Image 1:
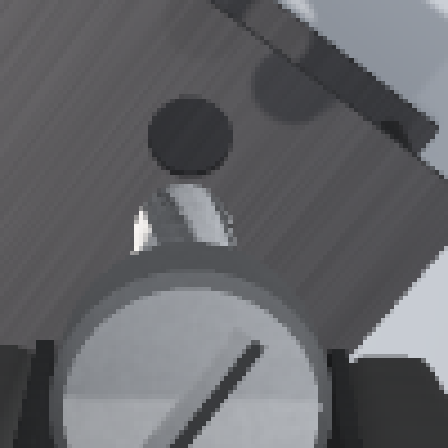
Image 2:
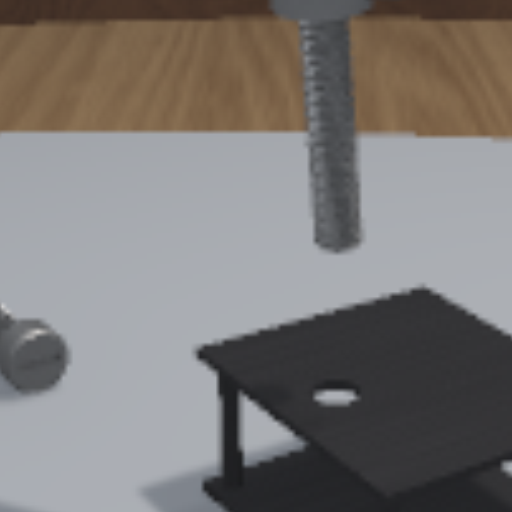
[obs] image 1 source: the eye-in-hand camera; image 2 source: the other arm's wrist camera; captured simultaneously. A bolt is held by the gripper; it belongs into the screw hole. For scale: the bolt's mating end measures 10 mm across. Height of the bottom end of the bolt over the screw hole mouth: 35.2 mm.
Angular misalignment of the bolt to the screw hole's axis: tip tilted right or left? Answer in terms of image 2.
right
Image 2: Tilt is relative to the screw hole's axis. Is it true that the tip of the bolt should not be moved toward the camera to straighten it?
No
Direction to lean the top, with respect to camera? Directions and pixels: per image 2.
Away from the camera.
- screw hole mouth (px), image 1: [190, 137]
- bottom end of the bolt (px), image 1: [183, 228]
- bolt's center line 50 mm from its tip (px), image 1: [189, 365]
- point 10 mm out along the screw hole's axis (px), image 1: [189, 161]
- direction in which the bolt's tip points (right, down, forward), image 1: [-0.01, -0.31, 0.95]
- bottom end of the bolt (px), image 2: [338, 241]
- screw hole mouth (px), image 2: [335, 391]
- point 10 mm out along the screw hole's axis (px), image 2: [336, 350]
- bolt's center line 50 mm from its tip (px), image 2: [323, 11]
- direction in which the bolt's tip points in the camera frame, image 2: [0.08, 0.80, 0.60]
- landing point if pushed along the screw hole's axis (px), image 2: [336, 393]
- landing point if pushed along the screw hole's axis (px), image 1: [186, 133]
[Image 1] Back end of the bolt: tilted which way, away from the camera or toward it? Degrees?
Toward the camera, 8°
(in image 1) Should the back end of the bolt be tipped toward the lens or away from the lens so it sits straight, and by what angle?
Away from the lens, 8°
